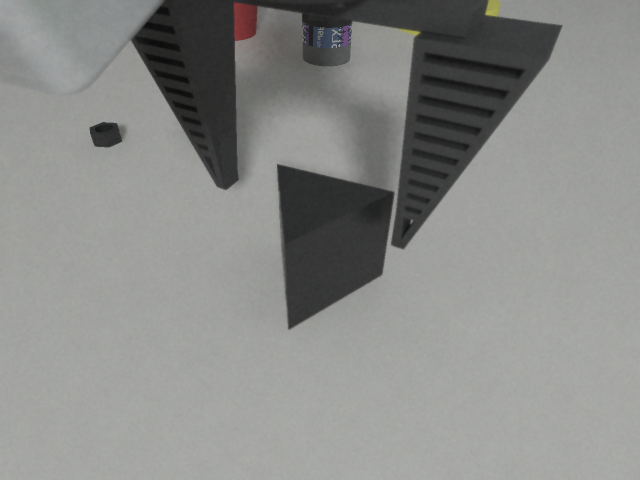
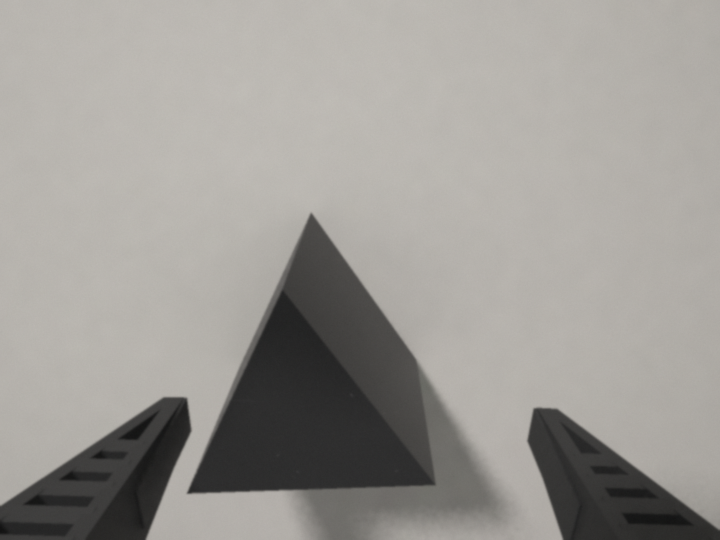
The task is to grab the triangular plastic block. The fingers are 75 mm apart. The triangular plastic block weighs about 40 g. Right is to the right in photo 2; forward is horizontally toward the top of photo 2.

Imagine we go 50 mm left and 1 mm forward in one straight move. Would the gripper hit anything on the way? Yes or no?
Yes
